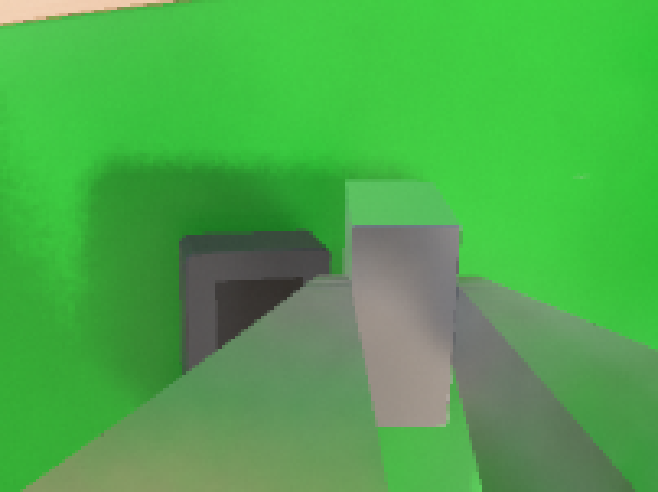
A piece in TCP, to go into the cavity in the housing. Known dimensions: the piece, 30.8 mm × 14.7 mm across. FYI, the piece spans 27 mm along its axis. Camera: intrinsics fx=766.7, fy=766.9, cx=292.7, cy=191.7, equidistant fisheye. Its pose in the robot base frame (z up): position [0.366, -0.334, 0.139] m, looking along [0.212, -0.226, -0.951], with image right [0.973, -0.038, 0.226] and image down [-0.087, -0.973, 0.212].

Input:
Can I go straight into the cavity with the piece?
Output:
No. Swing the piece's rear end 15° to the right, pivoting on its leading end. Move the piece 21 mm to the left and 19 mm toward the bottom of the picture. Then guide it straight in.

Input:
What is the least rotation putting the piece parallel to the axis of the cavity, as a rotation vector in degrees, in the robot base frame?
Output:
[0, 15, 0]

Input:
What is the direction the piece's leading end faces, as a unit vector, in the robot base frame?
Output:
[0.26, 0.00, -0.97]

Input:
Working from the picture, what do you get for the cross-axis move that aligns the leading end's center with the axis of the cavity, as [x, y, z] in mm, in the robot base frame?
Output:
[-21.7, -18.2, 0.0]

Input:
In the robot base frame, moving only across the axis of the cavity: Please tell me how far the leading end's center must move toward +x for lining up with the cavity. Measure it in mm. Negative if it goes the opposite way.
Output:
-22

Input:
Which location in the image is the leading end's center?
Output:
(386, 268)

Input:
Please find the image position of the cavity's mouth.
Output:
(258, 360)

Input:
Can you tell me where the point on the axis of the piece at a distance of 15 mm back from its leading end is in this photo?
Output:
(394, 300)

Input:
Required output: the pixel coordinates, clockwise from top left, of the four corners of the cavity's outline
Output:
(215, 281), (302, 277), (297, 431), (217, 437)

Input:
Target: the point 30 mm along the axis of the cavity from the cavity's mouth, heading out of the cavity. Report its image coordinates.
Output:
(296, 443)

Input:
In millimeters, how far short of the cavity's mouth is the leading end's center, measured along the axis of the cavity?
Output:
9 mm

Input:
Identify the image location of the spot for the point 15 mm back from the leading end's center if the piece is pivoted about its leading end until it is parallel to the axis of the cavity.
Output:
(419, 298)

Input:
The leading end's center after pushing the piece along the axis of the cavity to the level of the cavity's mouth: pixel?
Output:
(370, 254)
